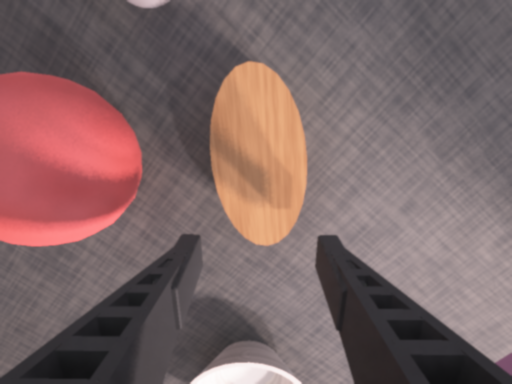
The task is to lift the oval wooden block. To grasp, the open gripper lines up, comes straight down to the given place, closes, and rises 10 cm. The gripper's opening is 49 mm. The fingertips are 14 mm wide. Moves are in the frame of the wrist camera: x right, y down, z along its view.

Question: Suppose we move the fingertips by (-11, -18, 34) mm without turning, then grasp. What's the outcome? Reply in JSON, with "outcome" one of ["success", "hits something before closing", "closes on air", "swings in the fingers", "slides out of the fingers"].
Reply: {"outcome": "hits something before closing"}
